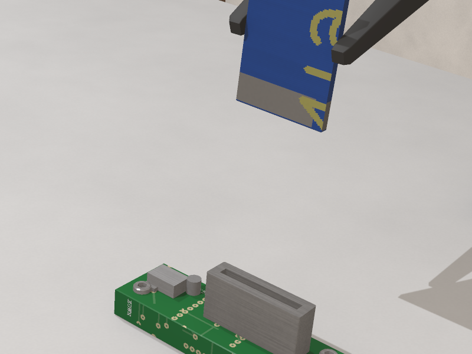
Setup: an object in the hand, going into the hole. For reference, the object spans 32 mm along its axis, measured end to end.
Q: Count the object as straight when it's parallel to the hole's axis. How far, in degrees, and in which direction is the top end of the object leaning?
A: 2.0° to the right

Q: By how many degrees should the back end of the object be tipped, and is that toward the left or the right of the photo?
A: 2.0°, toward the left.
